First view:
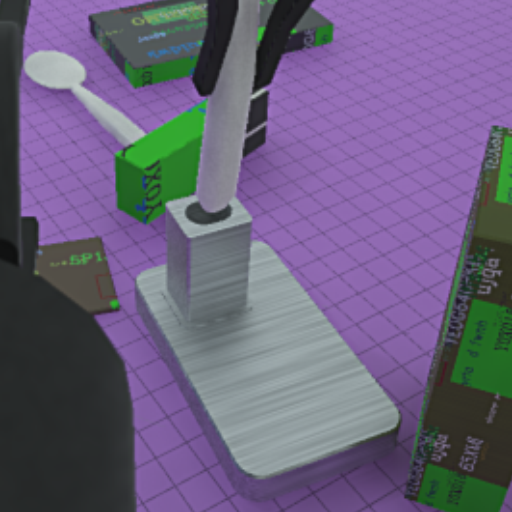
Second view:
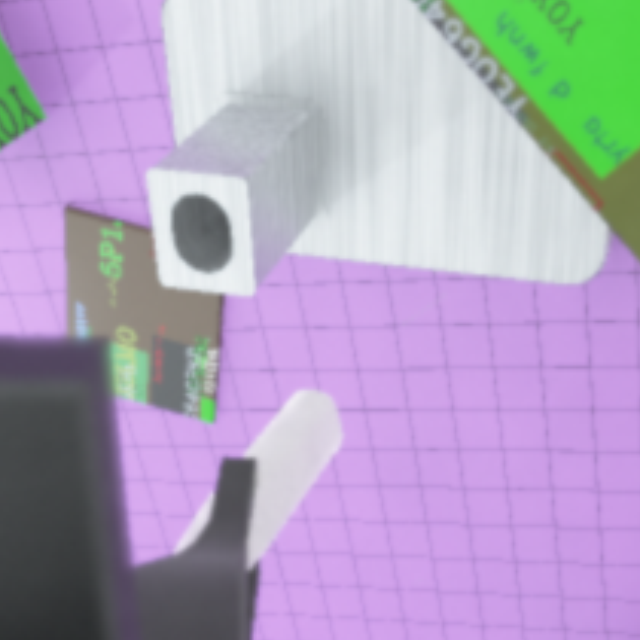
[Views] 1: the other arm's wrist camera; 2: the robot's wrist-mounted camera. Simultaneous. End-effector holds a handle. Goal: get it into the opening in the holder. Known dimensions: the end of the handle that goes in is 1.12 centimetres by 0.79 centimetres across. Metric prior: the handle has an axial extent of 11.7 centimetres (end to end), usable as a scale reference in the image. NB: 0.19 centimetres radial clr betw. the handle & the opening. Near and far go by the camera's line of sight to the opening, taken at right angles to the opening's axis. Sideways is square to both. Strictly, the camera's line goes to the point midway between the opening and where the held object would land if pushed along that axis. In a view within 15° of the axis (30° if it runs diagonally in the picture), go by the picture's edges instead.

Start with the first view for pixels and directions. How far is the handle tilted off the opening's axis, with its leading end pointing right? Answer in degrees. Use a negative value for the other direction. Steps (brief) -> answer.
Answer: Leading end at (213, 205)
50 mm back along its center line: (239, 26)
If it were straight, that would be at (219, 30)
The difference has a component of 20.0 px right
At about 4.48 px/mm, that's 20.0 / 4.48 = 4.5 mm
Its tail end leans asin(4.5 / 50) = 5° that way, so its leading end points left
Final answer: -5
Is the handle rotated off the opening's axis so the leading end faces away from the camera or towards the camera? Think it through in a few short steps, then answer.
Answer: Leading end at (213, 205)
50 mm back along its center line: (239, 26)
If it were straight, that would be at (219, 30)
The difference has a component of 5.2 px away from the camera
At about 2.03 px/mm, that's 5.2 / 2.03 = 2.6 mm
Its tail end leans asin(2.6 / 50) = 3° that way, so its leading end points towards the camera
Final answer: towards
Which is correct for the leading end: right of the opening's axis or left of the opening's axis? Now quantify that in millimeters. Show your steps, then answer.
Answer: Leading end at (213, 205), opening at (208, 211)
Gap along the axis ≈ 30.0 mm
Pushed straight in, it lands at (211, 290)
Its miss has a component of 5.0 px right
Scale that way ≈ 3.42 px/mm
Offset = 5.0 / 3.42 = 1.5 mm
Final answer: right, 1.5 mm
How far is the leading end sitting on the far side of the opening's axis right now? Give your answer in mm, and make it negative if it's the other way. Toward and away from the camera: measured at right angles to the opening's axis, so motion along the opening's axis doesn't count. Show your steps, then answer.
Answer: The first view: leading end at (213, 205), opening at (208, 211)
The second view: leading end at (323, 411), opening at (201, 234)
Let g be the gap along the axis, d the offset away from the first view's camera, and s the offset to the right in the first view
s ≈ 1.5 mm
In the first view it looks 1.5 mm out along the axis: 0.78 g + 0.63 d = 1.5
In the second view it looks 32.7 mm across the axis (right is positive): -0.95 d - 0.31 s = 32.7
Solving: g = 30.1 mm, d = -34.9 mm
Final answer: -34.9
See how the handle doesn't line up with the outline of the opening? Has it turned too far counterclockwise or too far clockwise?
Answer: counterclockwise
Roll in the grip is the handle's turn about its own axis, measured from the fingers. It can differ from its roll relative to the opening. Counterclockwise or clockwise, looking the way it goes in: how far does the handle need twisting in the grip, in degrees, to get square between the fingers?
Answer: clockwise, 20 degrees
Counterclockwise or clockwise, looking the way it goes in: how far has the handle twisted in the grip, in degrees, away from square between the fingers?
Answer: counterclockwise, 20 degrees
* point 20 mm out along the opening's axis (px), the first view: (210, 158)
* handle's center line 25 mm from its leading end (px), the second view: (269, 482)
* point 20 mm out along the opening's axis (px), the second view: (155, 281)
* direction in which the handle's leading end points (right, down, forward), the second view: [0.28, -0.52, 0.81]
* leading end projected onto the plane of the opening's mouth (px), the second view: (374, 327)
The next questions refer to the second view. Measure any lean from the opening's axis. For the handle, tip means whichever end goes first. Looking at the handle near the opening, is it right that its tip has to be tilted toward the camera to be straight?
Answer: Yes
